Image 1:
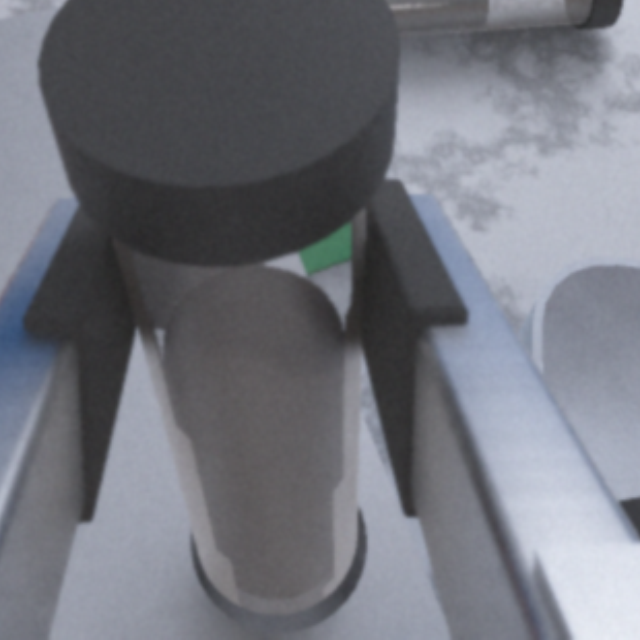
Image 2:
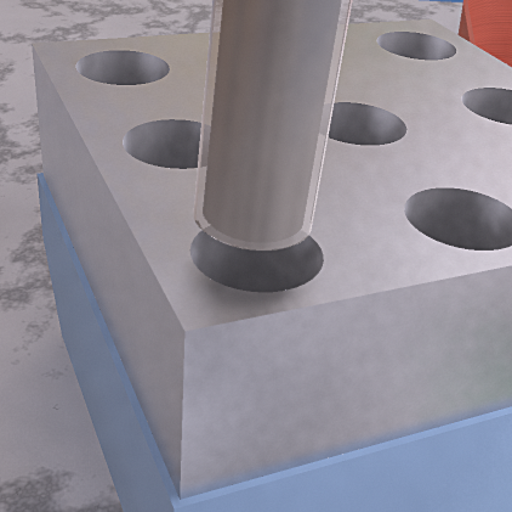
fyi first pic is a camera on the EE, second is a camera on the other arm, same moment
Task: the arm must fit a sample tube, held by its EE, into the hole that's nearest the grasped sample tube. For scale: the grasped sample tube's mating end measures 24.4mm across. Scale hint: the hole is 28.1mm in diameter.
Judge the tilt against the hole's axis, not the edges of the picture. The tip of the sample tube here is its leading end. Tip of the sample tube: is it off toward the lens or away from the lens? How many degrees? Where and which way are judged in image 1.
Toward the lens, 3°

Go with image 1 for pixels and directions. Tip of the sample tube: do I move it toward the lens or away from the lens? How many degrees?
Away from the lens, 3°

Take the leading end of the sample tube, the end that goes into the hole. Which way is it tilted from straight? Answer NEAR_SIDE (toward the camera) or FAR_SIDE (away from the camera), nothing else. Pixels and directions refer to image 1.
NEAR_SIDE

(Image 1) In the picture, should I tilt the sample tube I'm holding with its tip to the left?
Yes

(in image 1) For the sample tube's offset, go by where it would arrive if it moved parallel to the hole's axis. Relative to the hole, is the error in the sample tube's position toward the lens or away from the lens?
Toward the lens

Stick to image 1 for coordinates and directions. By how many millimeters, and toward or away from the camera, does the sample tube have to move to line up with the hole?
1.6 mm away from the camera.
